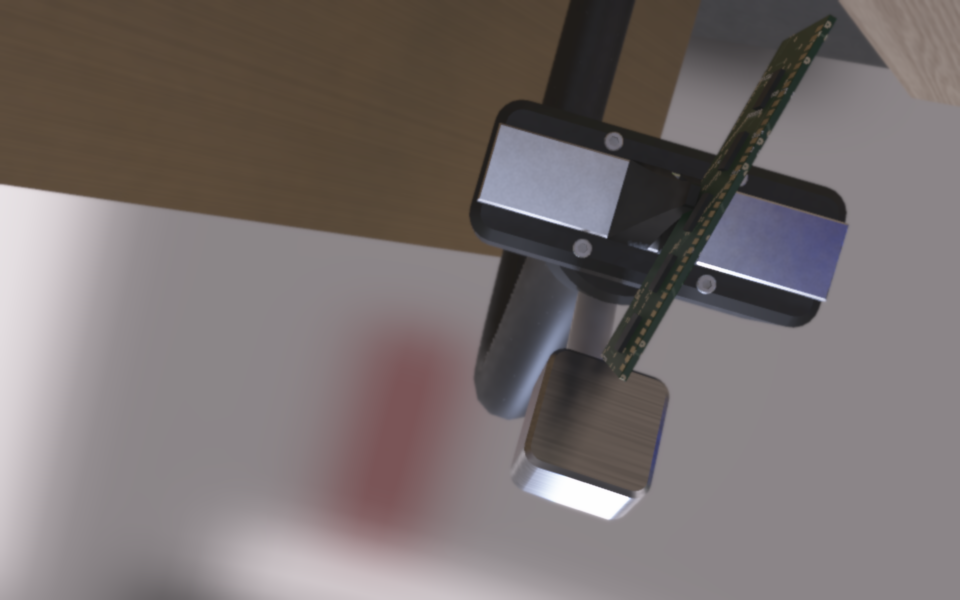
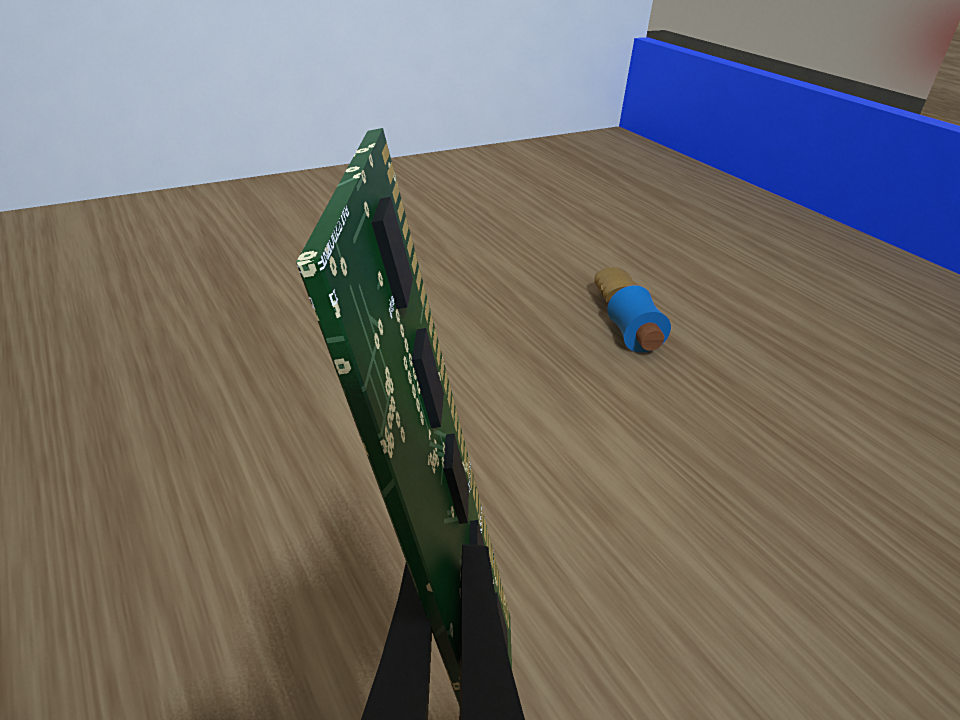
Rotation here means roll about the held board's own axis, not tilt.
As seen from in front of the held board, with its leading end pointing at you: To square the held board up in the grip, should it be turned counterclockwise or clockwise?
Counterclockwise
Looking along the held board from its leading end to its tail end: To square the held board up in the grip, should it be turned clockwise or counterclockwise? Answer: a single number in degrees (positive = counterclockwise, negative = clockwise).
+13
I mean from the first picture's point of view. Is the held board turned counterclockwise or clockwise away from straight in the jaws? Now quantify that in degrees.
Clockwise, 13 degrees
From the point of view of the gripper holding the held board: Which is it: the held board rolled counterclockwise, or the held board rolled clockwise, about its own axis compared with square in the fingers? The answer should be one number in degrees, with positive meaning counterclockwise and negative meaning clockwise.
+13
